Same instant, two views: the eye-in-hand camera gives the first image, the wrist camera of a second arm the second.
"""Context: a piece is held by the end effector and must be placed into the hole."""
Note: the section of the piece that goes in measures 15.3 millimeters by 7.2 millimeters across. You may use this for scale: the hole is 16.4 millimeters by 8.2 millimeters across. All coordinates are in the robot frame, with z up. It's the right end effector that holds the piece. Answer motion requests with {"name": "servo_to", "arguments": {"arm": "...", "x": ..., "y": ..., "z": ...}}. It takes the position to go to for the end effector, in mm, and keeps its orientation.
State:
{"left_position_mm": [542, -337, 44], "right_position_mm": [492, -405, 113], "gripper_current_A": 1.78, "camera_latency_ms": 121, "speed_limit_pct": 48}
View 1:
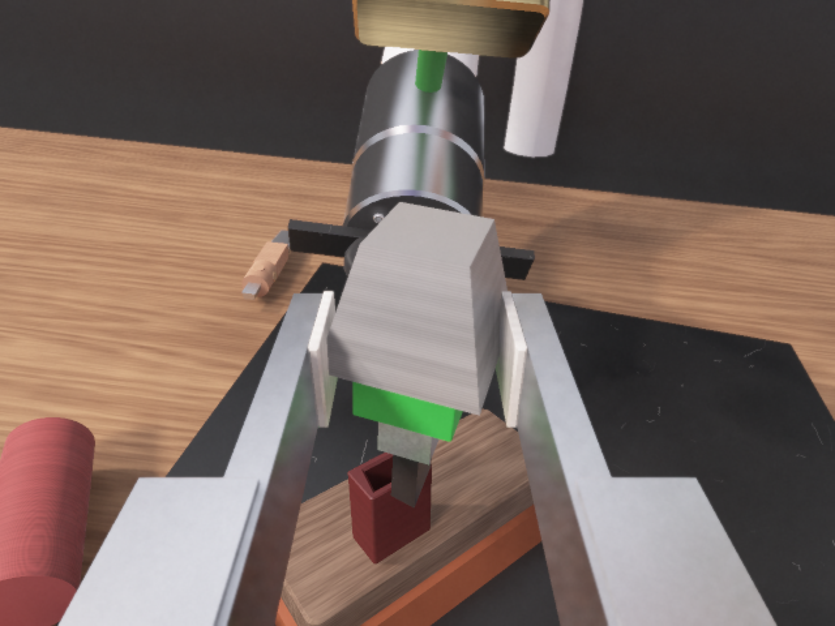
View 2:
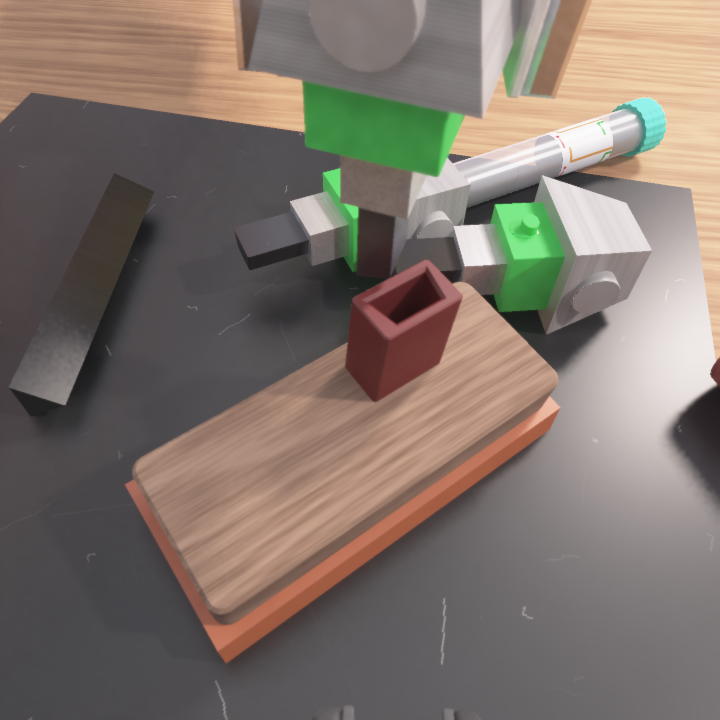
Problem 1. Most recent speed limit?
48%

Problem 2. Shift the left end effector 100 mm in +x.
{"name": "servo_to", "arguments": {"arm": "left", "x": 642, "y": -337, "z": 44}}
